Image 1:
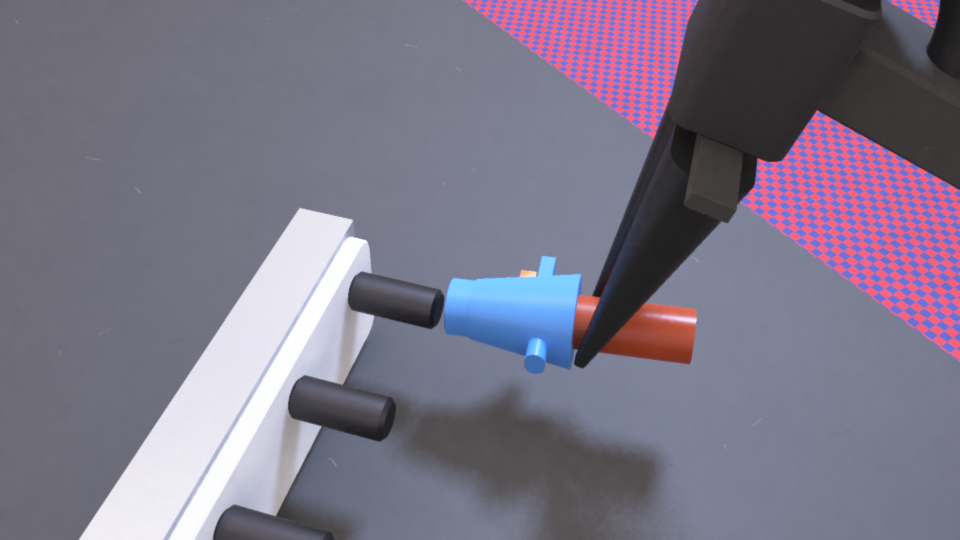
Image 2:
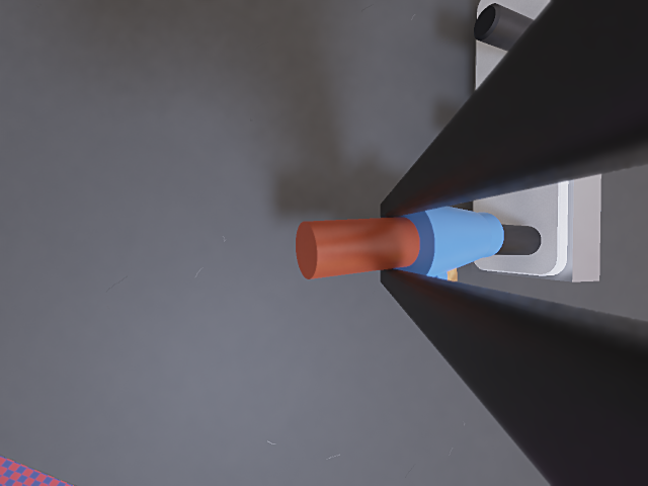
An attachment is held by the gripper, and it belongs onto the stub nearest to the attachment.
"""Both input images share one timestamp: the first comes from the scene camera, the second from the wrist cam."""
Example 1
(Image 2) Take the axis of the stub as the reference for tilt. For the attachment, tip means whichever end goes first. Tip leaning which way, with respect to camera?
Away from the camera.

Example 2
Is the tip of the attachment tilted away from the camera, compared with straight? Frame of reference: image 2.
Yes

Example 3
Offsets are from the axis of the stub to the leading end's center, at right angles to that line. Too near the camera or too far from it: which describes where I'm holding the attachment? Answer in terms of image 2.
Too near the camera.

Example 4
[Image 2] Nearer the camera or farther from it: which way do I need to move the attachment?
Farther from it.

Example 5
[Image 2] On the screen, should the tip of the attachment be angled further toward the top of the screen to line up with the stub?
No

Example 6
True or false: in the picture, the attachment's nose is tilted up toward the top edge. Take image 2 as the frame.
True

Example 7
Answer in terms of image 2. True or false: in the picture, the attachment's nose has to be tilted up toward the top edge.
False

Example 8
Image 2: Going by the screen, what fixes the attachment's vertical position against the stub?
Bring it lower

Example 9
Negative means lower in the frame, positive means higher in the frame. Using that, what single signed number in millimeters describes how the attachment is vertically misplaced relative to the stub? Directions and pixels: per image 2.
+2 mm

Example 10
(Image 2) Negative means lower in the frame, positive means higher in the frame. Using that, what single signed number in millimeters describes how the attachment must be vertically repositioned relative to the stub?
-2 mm
